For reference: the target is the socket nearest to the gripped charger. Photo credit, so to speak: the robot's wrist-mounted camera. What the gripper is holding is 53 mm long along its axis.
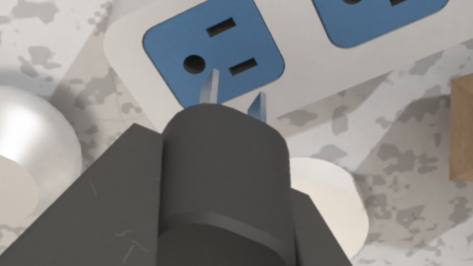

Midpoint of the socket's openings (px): [214, 55]
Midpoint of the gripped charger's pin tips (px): [223, 104]
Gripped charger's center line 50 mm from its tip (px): [212, 263]
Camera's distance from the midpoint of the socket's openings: 16.5 cm
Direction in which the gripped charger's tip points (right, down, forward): [0.05, -0.65, 0.75]
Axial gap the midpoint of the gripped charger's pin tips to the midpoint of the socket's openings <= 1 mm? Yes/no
No
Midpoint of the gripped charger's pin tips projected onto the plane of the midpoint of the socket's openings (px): [223, 71]
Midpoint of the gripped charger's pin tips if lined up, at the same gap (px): [213, 88]
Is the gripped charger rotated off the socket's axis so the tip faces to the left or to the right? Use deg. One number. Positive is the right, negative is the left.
3
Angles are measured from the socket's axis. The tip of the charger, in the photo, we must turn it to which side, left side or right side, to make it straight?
left
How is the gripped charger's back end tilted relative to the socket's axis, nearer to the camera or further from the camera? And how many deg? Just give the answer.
Further, 1 degree
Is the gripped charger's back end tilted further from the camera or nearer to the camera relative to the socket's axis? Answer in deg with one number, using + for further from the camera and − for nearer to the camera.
1
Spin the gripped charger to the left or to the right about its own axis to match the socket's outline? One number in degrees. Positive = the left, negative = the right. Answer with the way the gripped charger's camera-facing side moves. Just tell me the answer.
-35
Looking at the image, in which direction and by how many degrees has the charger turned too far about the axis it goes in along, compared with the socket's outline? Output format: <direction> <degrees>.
counterclockwise 35
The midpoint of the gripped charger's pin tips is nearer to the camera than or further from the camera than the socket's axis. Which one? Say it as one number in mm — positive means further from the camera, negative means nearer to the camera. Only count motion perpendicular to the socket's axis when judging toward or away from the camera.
5
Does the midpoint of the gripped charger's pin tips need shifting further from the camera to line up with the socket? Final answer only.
No
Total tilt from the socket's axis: 3 degrees
